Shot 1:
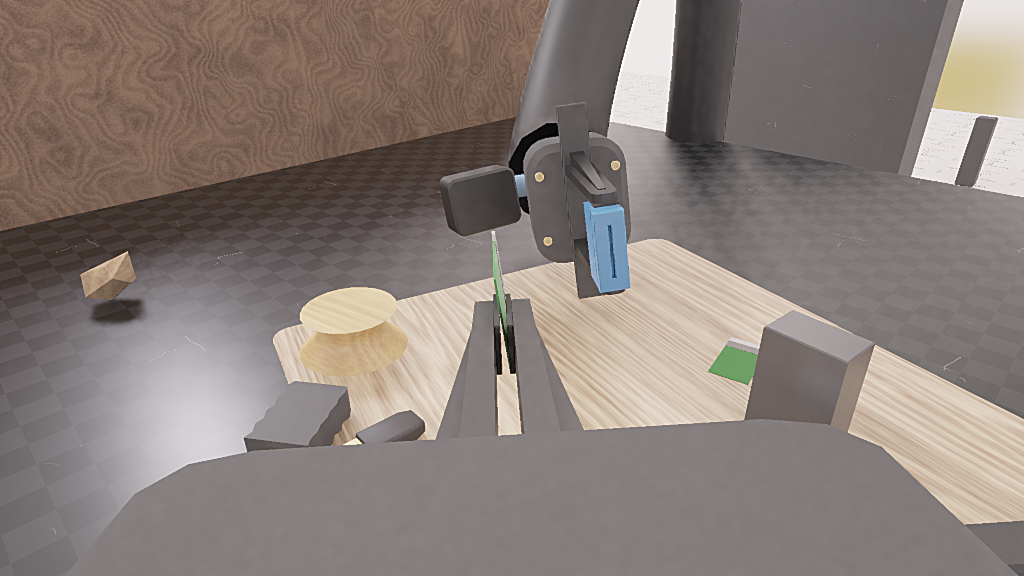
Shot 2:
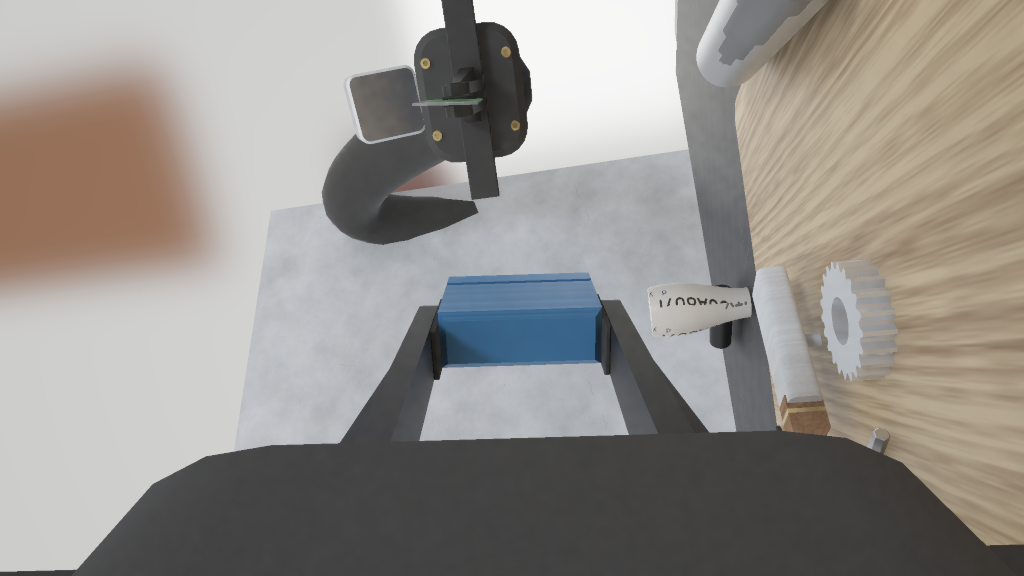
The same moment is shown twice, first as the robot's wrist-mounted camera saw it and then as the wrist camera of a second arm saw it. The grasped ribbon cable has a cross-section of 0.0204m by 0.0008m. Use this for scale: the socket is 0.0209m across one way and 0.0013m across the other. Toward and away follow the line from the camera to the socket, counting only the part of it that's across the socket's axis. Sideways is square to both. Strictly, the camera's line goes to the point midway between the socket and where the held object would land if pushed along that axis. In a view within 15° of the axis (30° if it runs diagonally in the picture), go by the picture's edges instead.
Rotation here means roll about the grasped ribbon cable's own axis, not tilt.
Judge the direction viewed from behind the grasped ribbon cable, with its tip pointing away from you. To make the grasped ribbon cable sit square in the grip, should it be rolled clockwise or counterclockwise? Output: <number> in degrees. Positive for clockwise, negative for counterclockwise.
6
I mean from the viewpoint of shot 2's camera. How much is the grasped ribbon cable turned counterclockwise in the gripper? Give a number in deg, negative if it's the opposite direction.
-6
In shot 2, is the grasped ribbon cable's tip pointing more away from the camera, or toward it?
toward
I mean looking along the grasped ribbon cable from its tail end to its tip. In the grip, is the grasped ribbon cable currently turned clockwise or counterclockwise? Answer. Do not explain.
counterclockwise
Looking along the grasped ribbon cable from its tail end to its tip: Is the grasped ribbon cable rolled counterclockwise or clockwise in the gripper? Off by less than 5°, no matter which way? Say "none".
counterclockwise
